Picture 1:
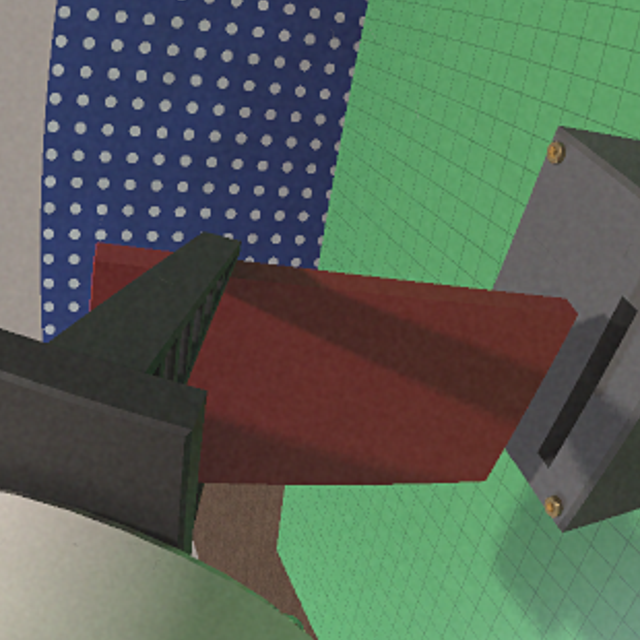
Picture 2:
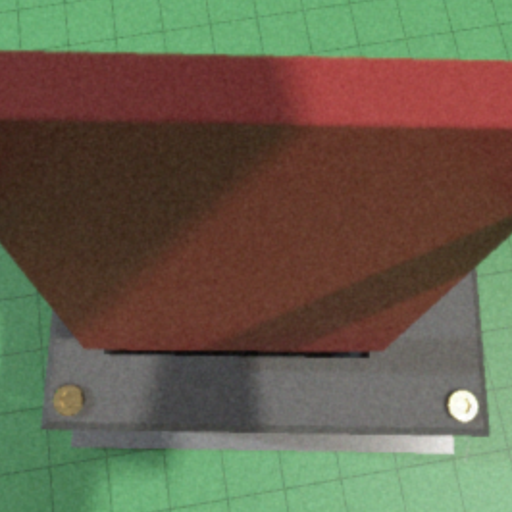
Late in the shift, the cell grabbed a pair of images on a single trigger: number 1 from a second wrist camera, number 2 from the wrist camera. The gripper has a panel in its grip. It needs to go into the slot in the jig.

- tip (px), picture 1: x=524, y=397
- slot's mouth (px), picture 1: x=583, y=389
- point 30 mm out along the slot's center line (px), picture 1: x=483, y=402
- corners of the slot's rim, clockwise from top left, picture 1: x=622, y=295, x=637, y=311, x=548, y=468, x=537, y=452
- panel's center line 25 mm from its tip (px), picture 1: x=426, y=395
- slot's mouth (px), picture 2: x=237, y=340
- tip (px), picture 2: x=234, y=334
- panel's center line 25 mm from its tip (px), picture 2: x=239, y=301
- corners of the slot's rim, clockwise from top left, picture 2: x=106, y=323, x=368, y=326, x=370, y=358, x=103, y=354
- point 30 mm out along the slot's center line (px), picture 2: x=233, y=329
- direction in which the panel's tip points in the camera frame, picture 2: [-0.04, 0.45, 0.89]
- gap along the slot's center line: 18.6 mm
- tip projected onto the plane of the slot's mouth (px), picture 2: x=236, y=340
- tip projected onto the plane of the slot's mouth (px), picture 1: x=583, y=389
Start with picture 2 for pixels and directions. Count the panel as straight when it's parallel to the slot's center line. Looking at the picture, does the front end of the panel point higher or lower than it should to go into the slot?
lower
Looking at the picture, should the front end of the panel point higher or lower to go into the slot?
higher
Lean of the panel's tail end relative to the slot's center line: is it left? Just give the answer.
no
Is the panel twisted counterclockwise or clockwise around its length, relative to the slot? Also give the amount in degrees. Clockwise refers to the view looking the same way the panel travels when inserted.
1° counterclockwise
